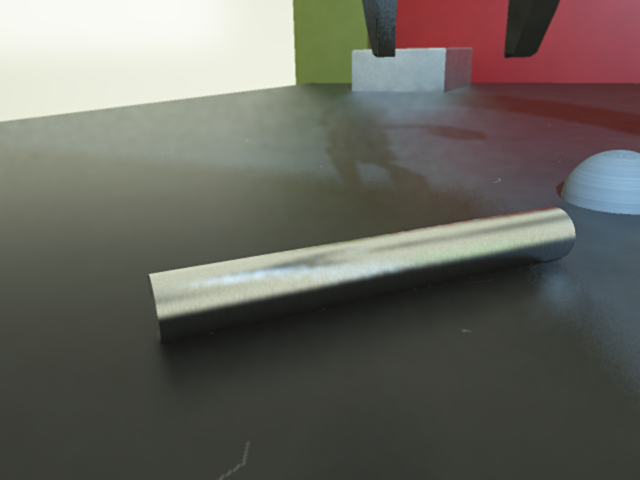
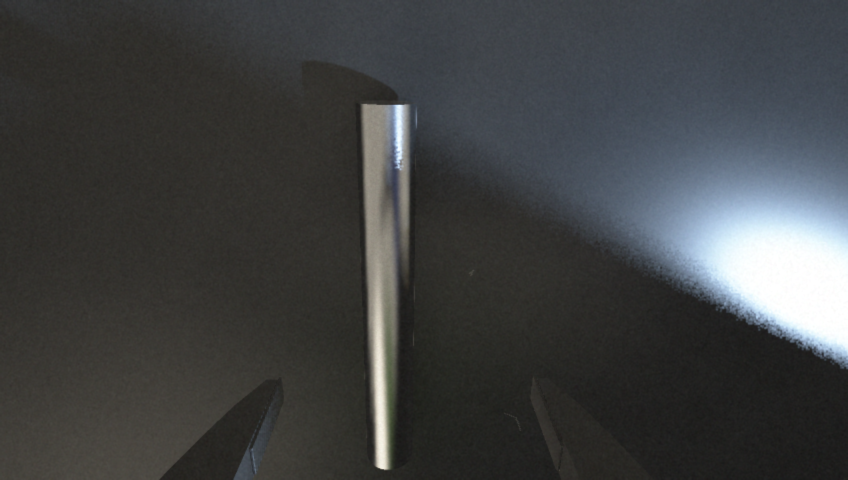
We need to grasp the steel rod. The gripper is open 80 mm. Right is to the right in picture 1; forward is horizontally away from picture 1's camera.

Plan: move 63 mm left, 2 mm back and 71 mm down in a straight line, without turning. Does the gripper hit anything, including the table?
No
